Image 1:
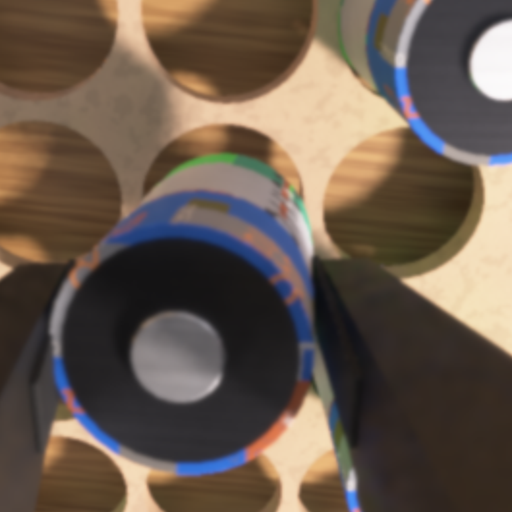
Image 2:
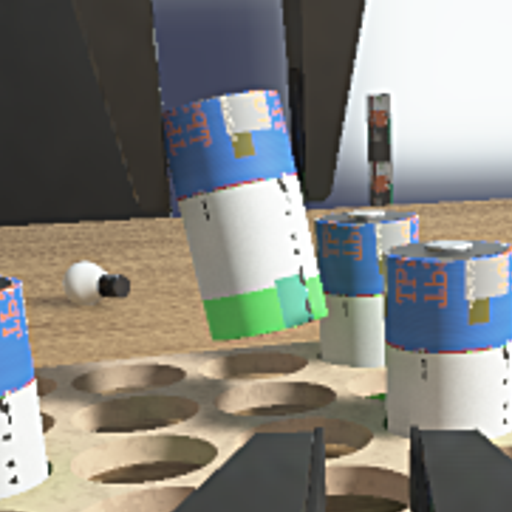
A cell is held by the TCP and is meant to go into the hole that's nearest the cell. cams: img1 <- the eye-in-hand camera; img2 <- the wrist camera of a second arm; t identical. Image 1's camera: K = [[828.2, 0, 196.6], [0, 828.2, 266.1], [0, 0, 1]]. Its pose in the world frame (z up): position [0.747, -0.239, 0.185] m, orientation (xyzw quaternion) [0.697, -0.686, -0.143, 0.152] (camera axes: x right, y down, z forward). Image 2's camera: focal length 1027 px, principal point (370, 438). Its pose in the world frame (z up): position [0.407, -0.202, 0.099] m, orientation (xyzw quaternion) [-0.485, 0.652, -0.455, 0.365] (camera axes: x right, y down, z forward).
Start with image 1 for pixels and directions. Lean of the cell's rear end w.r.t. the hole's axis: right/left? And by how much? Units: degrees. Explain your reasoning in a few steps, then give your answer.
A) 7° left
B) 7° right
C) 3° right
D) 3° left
Leading end at (225, 238)
50 mm back along its center line: (190, 325)
If it were straight, that would be at (240, 376)
The difference has a component of 43.5 px left
At about 7.33 px/mm, that's 43.5 / 7.33 = 5.9 mm
Its rear end leans asin(5.9 / 50) = 7° that way, so its leading end points right
So: A

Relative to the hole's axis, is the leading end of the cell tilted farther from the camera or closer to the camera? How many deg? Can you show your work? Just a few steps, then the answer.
Leading end at (225, 238)
50 mm back along its center line: (190, 325)
If it were straight, that would be at (240, 376)
The difference has a component of 52.1 px closer to the camera
At about 6.39 px/mm, that's 52.1 / 6.39 = 8.2 mm
Its rear end leans asin(8.2 / 50) = 9° that way, so its leading end points farther from the camera
So: Farther, 9°

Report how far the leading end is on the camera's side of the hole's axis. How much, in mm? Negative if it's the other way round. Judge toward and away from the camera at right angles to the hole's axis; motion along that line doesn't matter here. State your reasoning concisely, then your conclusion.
Image 1: leading end at (225, 238), hole at (222, 203)
Image 2: leading end at (269, 327), hole at (275, 397)
Let g be the gap along the axis, d the offset away from image 1's camera, and s the offset to the right in image 1
s ≈ -0.2 mm
In image 1 it looks 6.8 mm out along the axis: 0.34 g + 0.94 d = 6.8
In image 2 it looks 19.6 mm out along the axis: 0.96 g - 0.27 d + 0.08 s = 19.6
Solving: g = 20.4 mm, d = -0.1 mm
So: 0.1
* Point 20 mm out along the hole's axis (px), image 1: (226, 238)
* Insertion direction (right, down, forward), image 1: [-0.01, -0.41, 0.91]
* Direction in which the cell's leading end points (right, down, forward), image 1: [0.13, -0.26, 0.96]
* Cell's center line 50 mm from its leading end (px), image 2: (227, 146)
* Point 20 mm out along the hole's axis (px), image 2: (270, 329)
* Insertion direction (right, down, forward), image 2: [0.04, 0.95, 0.32]
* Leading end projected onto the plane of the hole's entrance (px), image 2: (274, 397)
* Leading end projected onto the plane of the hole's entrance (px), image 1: (221, 203)
